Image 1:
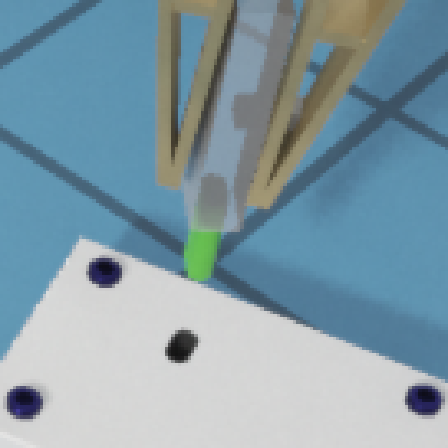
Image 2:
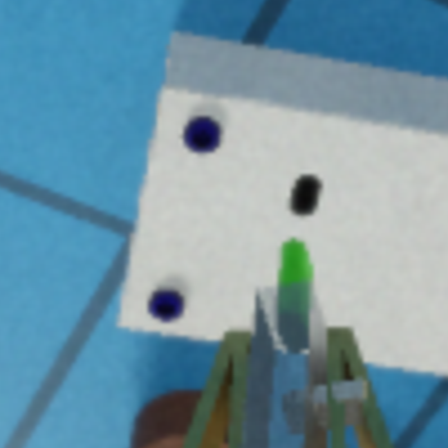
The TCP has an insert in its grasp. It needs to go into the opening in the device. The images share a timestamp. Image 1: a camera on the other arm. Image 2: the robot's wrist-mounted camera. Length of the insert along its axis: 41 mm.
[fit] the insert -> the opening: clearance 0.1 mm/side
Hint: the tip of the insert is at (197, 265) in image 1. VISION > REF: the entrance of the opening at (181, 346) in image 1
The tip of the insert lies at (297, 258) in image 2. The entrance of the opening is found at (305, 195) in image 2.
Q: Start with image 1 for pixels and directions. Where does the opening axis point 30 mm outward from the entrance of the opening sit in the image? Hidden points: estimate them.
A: (232, 176)

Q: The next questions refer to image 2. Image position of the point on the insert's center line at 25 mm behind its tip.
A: (286, 418)

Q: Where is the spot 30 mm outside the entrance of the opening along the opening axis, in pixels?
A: (305, 372)

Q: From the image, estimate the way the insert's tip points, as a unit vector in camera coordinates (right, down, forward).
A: [0.01, -0.48, 0.88]

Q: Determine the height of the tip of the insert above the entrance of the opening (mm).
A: 13.4 mm

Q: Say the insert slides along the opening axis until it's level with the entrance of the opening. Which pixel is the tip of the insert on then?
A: (297, 186)

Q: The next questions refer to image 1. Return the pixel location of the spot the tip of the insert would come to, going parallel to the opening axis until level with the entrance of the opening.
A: (176, 336)

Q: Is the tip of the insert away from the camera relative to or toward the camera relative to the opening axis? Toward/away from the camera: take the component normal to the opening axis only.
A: away

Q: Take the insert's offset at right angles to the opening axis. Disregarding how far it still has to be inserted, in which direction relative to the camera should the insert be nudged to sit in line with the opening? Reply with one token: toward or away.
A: toward

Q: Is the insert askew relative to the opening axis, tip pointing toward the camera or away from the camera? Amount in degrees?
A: toward, 1 degree

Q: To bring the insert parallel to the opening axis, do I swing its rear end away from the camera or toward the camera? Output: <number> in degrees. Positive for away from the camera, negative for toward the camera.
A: -1

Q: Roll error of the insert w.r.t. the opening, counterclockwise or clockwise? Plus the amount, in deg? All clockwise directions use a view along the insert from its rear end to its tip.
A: counterclockwise, 26 degrees

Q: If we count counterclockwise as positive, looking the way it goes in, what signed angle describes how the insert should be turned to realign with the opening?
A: -26°

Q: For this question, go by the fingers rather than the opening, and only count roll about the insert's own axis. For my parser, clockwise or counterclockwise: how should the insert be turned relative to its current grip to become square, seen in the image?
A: clockwise

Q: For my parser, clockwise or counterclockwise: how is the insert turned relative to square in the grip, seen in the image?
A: counterclockwise

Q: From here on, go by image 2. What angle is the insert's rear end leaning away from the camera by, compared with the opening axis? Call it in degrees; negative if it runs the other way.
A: -1
